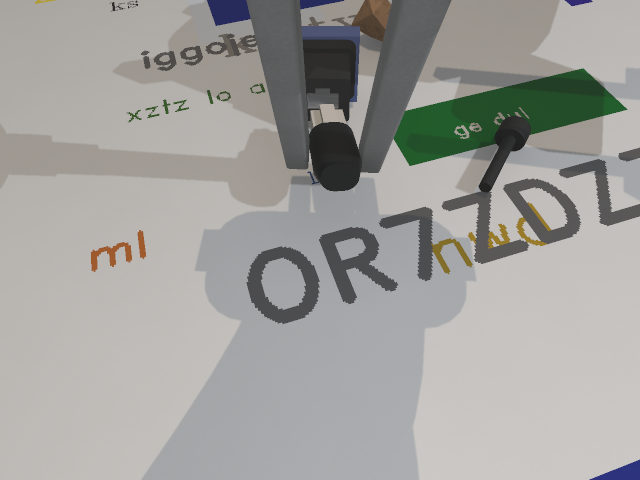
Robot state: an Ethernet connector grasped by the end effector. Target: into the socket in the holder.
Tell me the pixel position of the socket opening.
(322, 100)

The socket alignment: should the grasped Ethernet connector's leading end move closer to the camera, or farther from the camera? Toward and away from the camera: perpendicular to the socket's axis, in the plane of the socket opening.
Farther

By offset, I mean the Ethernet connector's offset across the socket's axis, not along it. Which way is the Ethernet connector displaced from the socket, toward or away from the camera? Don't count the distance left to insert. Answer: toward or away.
toward

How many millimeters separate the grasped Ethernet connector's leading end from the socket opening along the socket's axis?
13.0 mm

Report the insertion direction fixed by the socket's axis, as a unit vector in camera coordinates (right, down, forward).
[0.05, -0.82, 0.57]

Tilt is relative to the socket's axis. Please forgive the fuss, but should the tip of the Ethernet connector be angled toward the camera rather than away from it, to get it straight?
Yes

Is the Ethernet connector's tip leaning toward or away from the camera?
It's leaning away from the camera.

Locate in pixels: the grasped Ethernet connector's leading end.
(326, 117)

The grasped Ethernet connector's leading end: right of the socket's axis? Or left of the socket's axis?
Right

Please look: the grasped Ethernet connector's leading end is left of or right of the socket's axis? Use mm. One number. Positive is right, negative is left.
1.6

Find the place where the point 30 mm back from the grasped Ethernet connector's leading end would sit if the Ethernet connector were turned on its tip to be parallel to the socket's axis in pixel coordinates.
(322, 178)

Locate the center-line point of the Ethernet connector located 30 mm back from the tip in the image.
(336, 162)

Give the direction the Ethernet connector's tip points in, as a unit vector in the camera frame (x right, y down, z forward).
[-0.10, -0.66, 0.74]

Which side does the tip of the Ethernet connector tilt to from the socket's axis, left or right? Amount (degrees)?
Left, 7.8°

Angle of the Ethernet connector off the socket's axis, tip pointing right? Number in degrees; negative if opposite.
-7.8

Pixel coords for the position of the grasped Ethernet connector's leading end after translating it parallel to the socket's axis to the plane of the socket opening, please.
(327, 95)

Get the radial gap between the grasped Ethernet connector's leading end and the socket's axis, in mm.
3.3 mm
